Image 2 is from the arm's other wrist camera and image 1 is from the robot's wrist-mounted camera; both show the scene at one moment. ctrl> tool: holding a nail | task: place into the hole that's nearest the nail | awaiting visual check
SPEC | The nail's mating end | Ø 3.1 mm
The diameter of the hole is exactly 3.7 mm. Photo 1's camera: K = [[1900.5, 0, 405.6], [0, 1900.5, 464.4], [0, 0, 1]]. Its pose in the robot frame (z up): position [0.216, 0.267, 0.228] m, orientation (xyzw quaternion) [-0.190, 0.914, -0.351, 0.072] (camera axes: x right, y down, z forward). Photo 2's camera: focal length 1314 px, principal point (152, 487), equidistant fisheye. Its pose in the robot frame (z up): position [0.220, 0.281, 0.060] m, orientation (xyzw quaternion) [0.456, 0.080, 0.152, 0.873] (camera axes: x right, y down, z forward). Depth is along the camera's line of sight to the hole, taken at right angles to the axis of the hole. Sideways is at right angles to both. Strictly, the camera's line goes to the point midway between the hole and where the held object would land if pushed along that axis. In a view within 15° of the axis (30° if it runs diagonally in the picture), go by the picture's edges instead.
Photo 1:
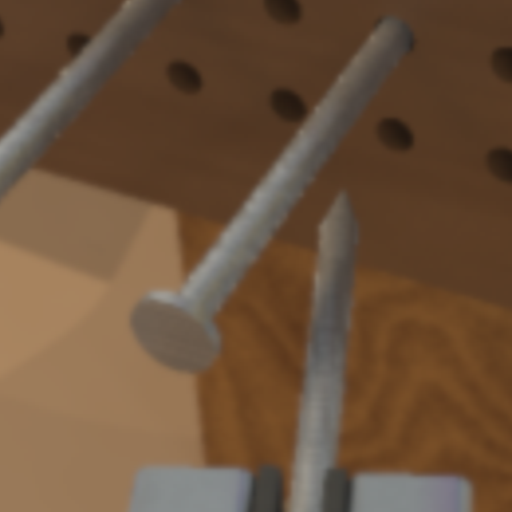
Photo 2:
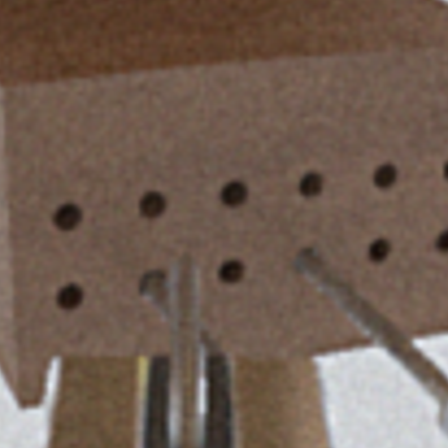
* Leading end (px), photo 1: (343, 192)
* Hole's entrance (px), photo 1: (394, 135)
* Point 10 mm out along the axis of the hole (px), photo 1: (348, 201)
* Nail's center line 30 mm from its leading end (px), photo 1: (317, 447)
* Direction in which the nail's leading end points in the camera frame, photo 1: [0.04, -0.73, 0.68]
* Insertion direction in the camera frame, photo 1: [0.40, -0.68, 0.61]
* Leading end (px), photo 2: (184, 253)
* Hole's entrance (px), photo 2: (152, 205)
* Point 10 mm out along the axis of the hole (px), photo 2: (182, 236)
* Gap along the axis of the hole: 10.9 mm
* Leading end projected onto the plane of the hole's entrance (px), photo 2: (152, 218)
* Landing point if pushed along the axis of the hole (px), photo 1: (395, 119)
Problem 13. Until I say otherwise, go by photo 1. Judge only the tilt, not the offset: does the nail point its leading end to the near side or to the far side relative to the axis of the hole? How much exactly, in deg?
Far side, 11°
